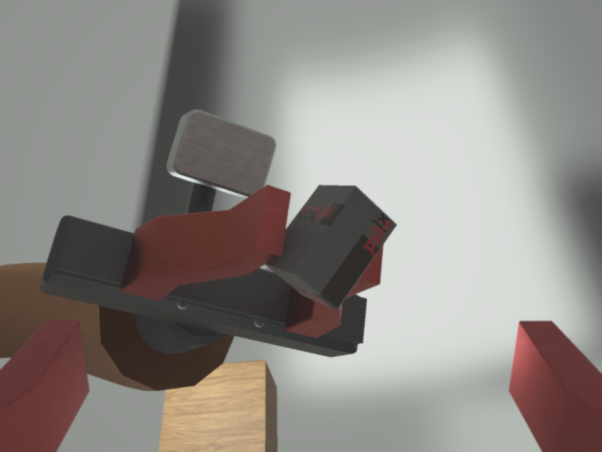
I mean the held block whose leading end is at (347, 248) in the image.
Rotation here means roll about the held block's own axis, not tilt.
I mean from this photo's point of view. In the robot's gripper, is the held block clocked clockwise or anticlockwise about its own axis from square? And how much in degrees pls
Clockwise, 22°
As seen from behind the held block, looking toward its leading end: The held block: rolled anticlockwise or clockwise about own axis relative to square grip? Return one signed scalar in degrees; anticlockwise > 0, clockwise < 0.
22
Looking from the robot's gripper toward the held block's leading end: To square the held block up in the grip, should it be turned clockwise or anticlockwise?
Clockwise
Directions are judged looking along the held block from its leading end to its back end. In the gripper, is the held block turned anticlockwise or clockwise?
Clockwise
